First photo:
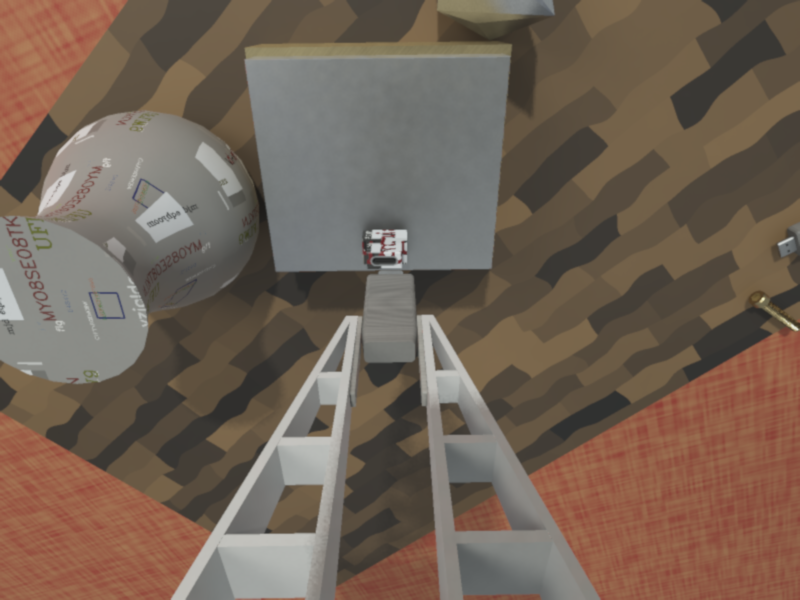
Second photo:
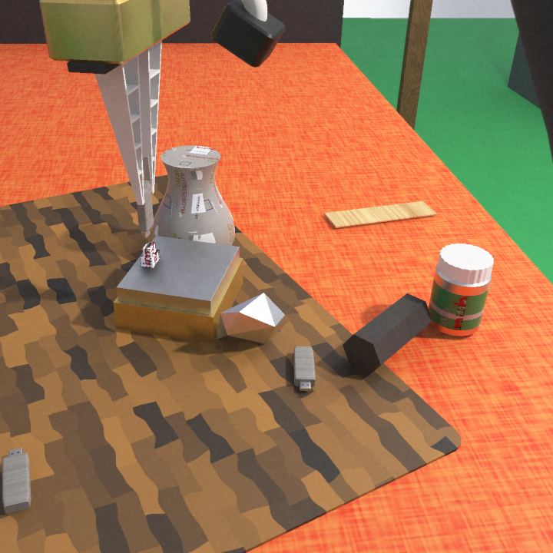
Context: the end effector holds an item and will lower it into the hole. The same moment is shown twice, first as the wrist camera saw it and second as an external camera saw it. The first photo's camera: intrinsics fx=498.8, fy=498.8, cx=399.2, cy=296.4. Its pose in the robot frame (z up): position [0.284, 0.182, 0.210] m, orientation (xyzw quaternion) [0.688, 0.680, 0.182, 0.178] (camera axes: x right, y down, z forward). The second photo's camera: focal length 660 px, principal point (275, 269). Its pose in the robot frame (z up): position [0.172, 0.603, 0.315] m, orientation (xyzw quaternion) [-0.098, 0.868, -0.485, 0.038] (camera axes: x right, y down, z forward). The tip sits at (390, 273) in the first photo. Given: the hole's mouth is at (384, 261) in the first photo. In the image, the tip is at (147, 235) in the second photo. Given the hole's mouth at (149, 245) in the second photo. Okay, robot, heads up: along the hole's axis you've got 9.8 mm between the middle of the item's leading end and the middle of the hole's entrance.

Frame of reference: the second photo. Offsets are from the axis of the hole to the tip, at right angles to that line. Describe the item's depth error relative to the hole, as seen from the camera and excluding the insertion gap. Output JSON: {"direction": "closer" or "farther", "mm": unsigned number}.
{"direction": "closer", "mm": 2.1}
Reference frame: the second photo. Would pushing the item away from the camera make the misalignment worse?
No
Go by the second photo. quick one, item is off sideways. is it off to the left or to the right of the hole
to the left
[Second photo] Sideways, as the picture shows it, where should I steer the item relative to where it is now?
Further right
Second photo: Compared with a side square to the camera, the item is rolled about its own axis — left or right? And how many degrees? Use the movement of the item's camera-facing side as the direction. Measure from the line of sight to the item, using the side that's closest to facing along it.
Hard to tell from this view: somewhere between 36° left and 7° right. A closer look or another angle would help.
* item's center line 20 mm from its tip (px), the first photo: (390, 304)
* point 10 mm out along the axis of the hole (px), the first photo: (383, 274)
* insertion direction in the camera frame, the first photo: [-0.01, -0.49, 0.87]
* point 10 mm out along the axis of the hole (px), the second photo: (148, 233)
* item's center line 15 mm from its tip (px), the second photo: (145, 218)
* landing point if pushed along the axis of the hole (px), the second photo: (148, 246)
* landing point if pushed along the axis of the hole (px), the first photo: (390, 260)
